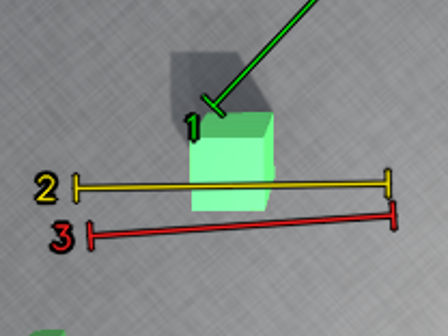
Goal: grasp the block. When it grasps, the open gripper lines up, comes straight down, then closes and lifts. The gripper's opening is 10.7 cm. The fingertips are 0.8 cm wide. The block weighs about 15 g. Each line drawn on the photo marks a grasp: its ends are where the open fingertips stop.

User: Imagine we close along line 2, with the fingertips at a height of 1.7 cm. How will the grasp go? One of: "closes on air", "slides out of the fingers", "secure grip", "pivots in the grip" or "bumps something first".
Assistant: secure grip
